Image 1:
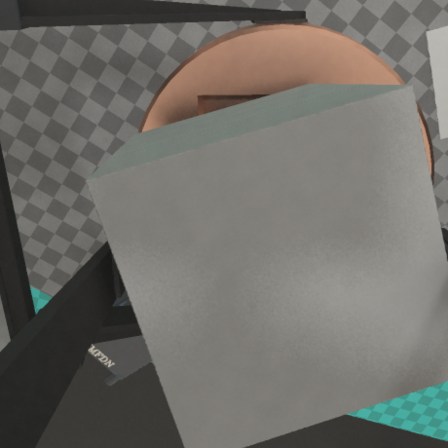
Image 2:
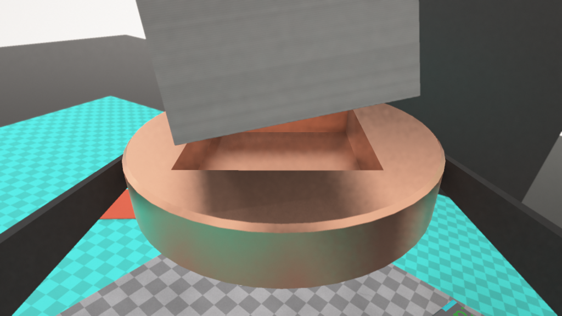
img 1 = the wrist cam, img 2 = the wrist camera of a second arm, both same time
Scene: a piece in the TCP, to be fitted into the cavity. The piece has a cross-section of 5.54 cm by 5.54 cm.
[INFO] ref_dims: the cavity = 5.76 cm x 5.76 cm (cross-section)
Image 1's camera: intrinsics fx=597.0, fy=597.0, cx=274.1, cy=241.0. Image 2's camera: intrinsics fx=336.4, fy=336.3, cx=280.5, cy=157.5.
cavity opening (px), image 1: (287, 180)
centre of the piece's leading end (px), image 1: (247, 194)
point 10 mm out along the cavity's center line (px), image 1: (288, 190)
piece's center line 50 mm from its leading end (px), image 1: (267, 233)
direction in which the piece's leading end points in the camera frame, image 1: [-0.14, -0.26, 0.96]
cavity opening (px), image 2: (278, 128)
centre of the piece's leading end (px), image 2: (277, 101)
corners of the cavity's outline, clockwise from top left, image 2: (212, 101), (348, 101), (383, 170), (170, 170)
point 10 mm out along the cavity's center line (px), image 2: (278, 100)
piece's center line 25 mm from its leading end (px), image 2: (263, 9)
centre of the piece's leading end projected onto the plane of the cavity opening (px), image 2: (278, 144)
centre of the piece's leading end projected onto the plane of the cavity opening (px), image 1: (249, 181)

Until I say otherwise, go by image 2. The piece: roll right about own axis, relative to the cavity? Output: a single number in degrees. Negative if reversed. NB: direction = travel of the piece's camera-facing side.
14

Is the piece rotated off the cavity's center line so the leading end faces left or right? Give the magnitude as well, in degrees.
right, 8 degrees

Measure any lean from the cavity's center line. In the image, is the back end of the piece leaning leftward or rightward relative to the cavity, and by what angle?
Leftward, 8°

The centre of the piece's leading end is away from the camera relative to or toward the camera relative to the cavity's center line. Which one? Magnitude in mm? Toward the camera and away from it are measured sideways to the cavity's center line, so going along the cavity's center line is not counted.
toward, 12.9 mm

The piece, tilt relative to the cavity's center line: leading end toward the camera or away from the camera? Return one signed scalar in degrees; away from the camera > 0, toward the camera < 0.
-9

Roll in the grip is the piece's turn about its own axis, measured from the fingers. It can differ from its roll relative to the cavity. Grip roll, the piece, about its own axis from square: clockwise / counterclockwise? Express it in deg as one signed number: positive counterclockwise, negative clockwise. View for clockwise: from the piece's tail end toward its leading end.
15

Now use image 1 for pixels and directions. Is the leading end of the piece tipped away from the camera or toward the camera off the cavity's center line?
away
